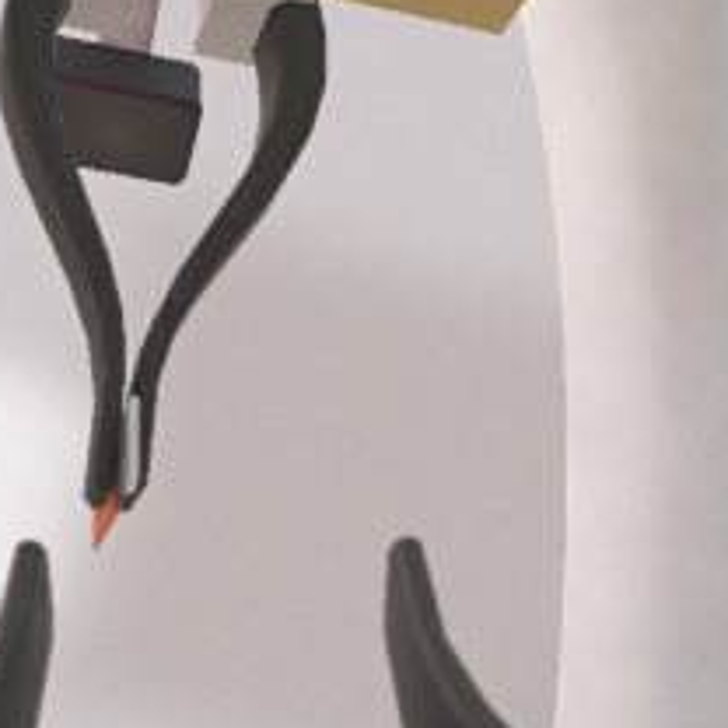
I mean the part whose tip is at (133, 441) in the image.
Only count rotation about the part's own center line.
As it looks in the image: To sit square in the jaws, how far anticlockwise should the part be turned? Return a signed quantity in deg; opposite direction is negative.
-5.4

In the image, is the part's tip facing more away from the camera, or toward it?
Toward

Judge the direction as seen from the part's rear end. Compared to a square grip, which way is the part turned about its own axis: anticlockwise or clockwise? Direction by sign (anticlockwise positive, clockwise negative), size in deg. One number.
-5.4
